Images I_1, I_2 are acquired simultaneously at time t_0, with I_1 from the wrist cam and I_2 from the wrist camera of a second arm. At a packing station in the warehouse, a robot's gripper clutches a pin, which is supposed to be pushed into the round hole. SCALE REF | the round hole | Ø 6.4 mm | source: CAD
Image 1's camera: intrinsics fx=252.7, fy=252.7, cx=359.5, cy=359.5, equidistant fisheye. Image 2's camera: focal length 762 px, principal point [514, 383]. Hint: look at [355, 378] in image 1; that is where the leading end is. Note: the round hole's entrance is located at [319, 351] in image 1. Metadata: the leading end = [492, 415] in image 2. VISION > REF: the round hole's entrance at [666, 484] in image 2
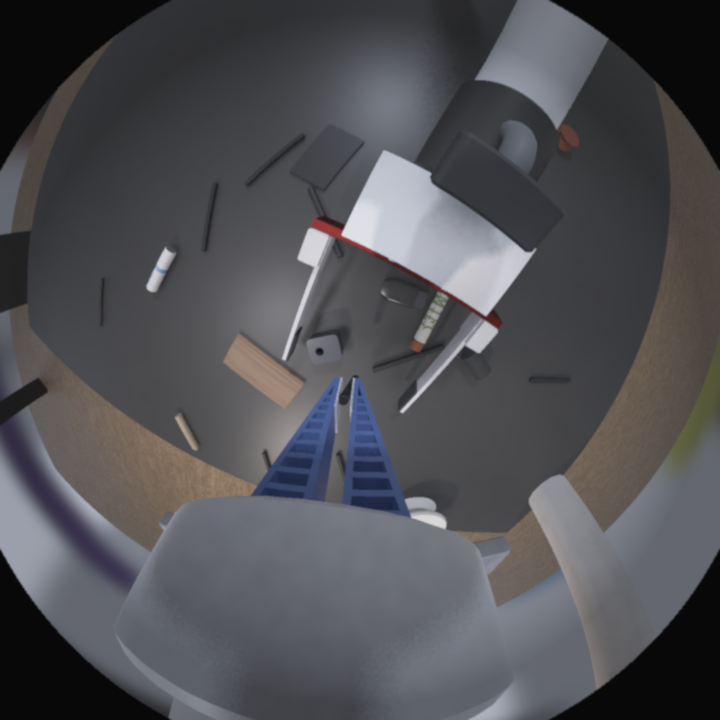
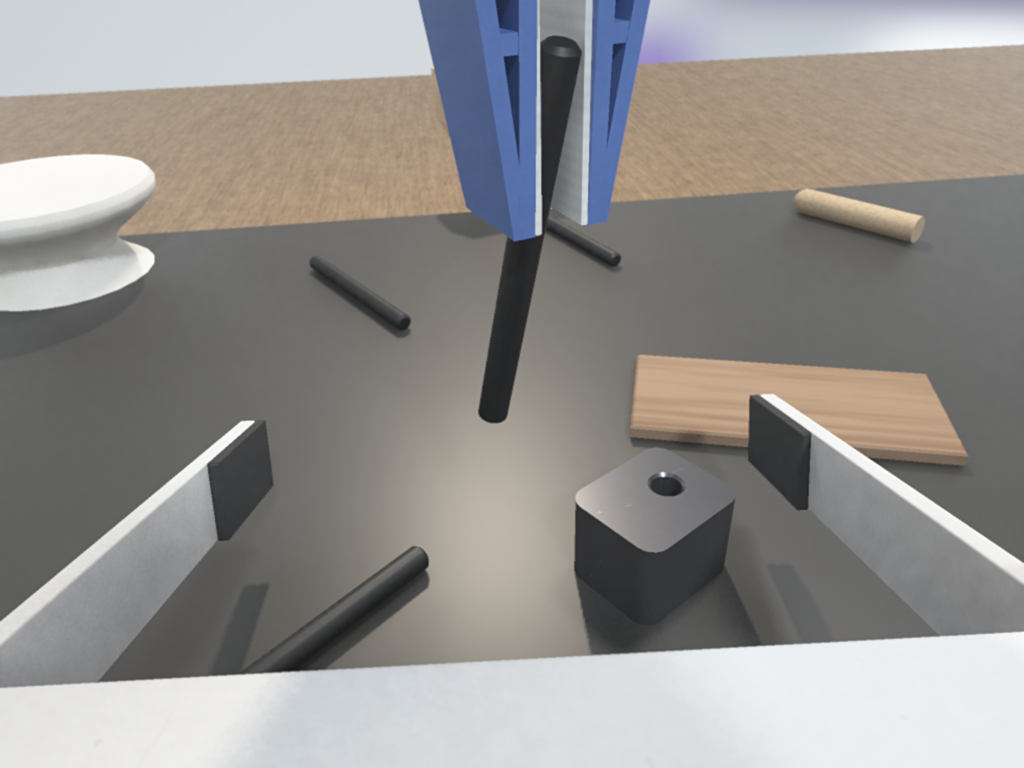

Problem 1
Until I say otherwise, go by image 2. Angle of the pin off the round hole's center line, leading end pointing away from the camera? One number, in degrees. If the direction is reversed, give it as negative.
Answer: 11
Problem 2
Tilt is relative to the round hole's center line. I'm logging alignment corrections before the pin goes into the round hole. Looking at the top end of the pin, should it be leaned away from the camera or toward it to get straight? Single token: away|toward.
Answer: away
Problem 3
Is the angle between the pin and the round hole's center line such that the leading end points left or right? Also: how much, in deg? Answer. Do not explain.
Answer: left, 11°
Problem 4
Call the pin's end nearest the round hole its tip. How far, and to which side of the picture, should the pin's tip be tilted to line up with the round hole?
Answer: 11° to the right
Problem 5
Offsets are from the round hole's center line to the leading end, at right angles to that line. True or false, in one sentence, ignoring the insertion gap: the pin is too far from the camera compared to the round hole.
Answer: False, it is not too far from the camera.
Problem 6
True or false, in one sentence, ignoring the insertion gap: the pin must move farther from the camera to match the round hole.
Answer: True, it must move farther from the camera.
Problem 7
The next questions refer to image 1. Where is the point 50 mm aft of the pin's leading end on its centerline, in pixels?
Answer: [347, 392]
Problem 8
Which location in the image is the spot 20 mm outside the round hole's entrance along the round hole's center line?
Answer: [314, 360]
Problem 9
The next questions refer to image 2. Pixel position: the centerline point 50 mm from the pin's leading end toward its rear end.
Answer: [537, 173]
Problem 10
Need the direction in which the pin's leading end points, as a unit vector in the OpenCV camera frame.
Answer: [-0.15, 0.72, 0.68]
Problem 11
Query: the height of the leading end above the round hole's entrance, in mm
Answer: 18.4 mm
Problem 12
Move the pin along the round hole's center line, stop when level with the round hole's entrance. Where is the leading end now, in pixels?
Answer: [496, 491]
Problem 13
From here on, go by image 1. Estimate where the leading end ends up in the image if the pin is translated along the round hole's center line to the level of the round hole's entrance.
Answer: [356, 369]
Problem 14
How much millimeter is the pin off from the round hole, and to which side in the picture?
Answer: 33.6 mm to the right
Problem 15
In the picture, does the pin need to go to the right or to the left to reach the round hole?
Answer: It needs to go to the left.
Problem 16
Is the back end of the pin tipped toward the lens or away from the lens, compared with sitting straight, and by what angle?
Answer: Toward the lens, 13°
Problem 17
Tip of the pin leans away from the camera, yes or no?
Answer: Yes
